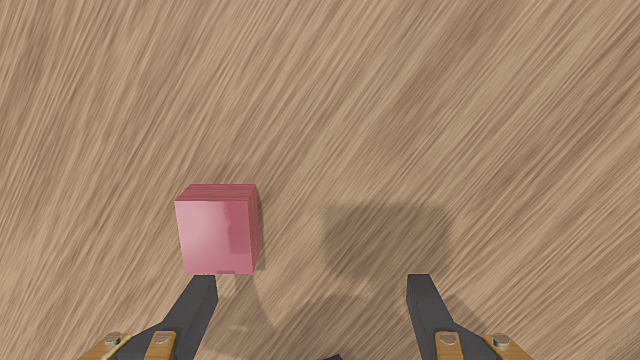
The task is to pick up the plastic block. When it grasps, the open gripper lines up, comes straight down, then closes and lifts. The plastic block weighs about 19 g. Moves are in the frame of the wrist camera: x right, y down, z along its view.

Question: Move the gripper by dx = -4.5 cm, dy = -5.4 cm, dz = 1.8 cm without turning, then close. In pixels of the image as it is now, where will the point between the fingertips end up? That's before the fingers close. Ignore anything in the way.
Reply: (208, 152)

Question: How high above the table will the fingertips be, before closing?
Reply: 0.6 cm

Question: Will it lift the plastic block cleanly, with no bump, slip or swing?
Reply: No
